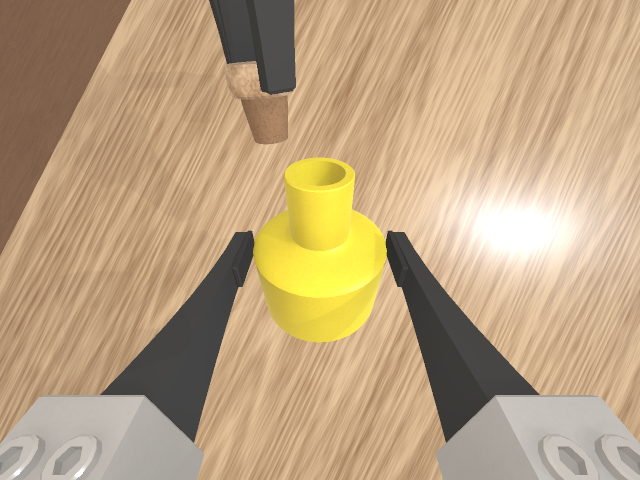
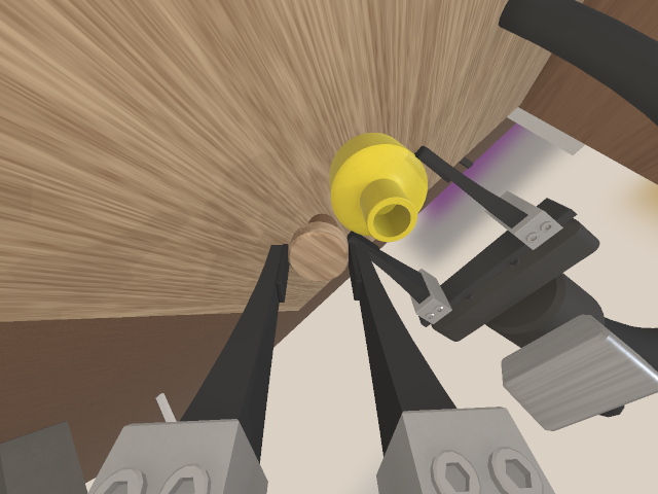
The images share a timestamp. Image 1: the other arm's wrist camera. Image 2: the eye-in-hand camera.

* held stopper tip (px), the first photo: x=271, y=138
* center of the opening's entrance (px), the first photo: x=319, y=172
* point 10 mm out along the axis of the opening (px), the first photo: x=319, y=142
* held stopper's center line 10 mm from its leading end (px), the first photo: x=266, y=112
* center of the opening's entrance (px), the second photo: x=392, y=221
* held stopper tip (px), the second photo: x=322, y=226
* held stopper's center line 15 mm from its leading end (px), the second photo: x=320, y=244
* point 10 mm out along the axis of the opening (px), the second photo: x=397, y=231
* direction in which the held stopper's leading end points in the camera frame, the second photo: [0.05, -0.56, 0.83]
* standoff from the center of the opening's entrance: 1.5 mm
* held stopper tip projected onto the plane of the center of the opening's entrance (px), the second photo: x=322, y=225
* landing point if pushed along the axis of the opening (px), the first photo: x=271, y=142
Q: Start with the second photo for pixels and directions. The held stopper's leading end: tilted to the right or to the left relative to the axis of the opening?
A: right
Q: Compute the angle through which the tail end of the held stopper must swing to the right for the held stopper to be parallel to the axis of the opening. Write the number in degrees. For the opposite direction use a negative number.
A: 4
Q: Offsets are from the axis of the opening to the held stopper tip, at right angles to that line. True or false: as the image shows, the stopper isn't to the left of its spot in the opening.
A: False
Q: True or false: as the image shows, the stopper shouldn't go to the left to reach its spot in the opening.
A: True
